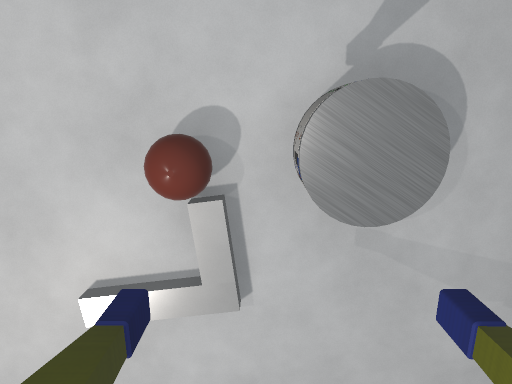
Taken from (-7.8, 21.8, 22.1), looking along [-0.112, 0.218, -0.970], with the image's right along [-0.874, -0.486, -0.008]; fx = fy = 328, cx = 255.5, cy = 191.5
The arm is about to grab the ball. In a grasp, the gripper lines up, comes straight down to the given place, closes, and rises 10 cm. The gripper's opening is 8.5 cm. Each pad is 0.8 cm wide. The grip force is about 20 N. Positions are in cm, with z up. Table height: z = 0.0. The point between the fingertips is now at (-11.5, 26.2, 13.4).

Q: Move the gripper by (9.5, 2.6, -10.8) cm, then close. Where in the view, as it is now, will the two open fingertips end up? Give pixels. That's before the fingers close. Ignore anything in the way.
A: (46, 165) and (187, 165)

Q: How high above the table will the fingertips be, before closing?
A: 2.6 cm

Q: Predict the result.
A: A finger hits the ball on the way in.
